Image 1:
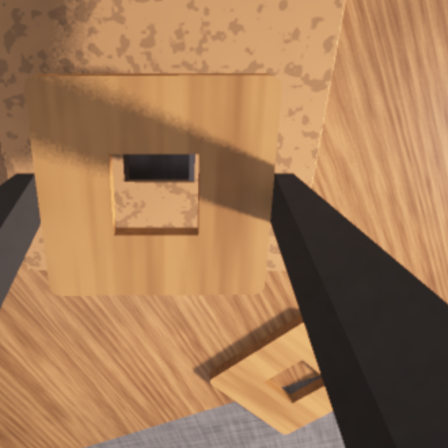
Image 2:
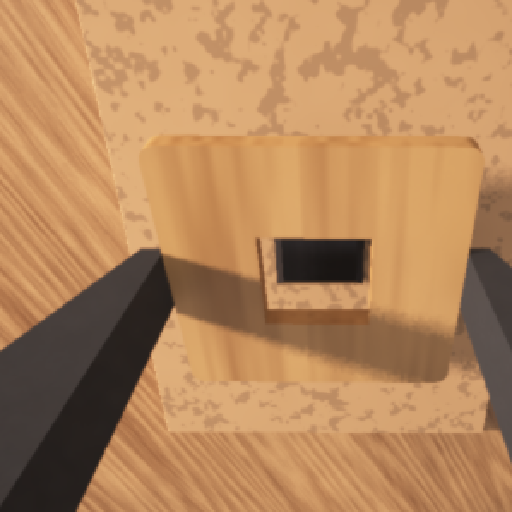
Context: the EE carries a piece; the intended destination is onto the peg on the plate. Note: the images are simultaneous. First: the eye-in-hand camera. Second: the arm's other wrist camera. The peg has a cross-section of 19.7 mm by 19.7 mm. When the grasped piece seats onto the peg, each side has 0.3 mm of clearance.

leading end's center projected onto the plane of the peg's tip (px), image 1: (158, 163)
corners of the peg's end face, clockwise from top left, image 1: (126, 123), (190, 123), (189, 180), (129, 179)
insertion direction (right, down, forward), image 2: [0.00, -0.50, 0.87]
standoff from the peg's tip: 14 mm
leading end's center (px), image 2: (317, 269)
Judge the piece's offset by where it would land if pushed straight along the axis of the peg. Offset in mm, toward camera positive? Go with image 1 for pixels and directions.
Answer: -3 mm
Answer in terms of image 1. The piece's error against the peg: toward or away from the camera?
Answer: Away
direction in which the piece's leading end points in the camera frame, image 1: [-0.01, -0.37, 0.93]
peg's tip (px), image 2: (319, 249)
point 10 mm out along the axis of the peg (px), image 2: (317, 272)
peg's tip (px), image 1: (158, 152)
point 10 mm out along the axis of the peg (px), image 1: (157, 169)
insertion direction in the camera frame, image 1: [0.00, -0.49, 0.87]
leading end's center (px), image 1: (156, 189)
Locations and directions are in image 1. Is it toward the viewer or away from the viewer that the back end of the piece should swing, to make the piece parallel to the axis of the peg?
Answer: away
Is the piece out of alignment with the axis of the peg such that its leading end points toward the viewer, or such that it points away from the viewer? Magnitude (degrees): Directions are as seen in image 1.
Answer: away, 8 deg
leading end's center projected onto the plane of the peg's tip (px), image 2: (319, 236)
